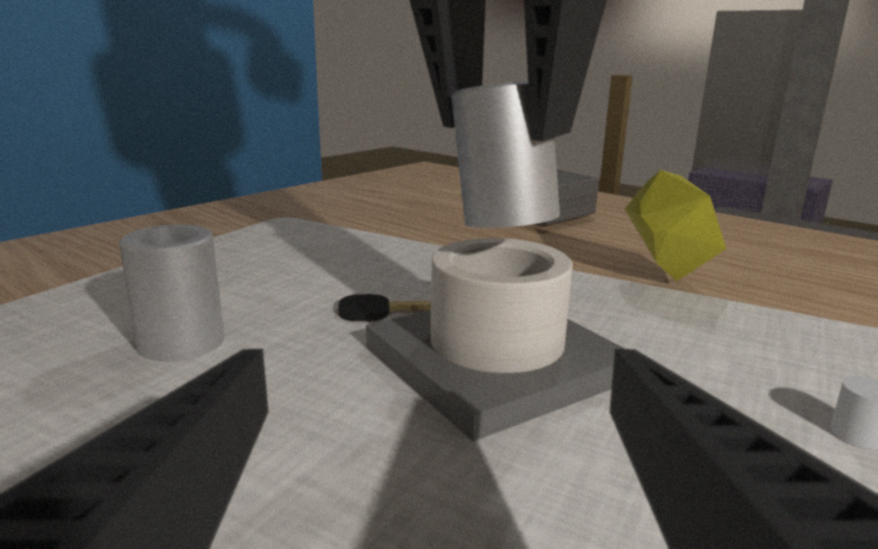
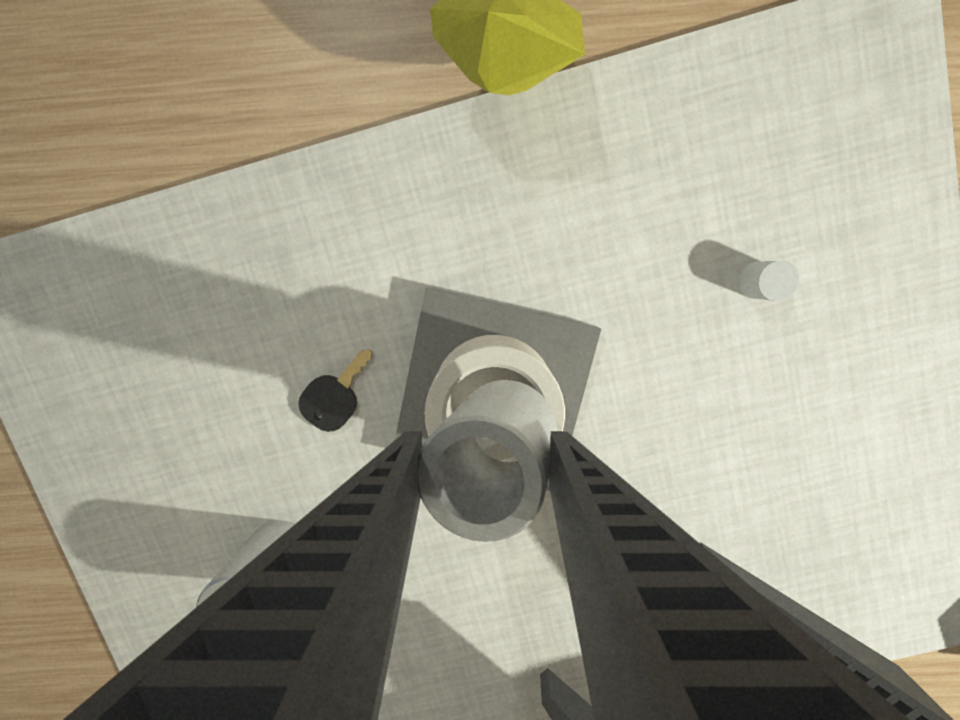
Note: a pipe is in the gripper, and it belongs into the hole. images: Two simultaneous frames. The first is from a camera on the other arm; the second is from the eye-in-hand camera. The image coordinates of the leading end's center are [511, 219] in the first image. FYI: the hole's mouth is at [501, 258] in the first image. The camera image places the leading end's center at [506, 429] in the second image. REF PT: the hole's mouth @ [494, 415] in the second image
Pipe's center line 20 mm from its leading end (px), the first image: [506, 163]
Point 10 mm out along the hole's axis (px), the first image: [502, 232]
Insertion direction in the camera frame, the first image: [-0.02, 0.94, 0.35]
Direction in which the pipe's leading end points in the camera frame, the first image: [0.11, 0.97, 0.21]
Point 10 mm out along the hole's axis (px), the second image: [495, 423]
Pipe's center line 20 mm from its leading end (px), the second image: [496, 448]
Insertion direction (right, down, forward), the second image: [0.00, -0.19, 0.98]
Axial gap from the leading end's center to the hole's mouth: 15.6 mm
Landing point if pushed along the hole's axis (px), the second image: [505, 416]
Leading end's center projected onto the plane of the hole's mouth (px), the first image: [509, 260]

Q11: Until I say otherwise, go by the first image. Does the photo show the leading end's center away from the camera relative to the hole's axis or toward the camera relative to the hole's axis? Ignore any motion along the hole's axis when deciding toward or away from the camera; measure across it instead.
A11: Toward

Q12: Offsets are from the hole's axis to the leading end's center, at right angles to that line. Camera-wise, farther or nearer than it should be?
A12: Nearer

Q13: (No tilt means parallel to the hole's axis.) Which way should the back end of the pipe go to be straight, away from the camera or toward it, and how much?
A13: Toward the camera, 7 degrees.

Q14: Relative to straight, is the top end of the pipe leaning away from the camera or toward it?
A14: It leans 7 degrees away from the camera.

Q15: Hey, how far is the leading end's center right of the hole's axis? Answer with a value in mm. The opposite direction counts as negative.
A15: 2.9

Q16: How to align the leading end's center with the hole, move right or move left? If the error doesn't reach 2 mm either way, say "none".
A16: Left

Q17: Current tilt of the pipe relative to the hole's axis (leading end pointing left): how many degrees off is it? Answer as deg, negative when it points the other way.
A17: -8

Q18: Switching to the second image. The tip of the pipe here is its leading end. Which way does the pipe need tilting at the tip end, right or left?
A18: Left

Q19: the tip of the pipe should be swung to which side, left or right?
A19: left
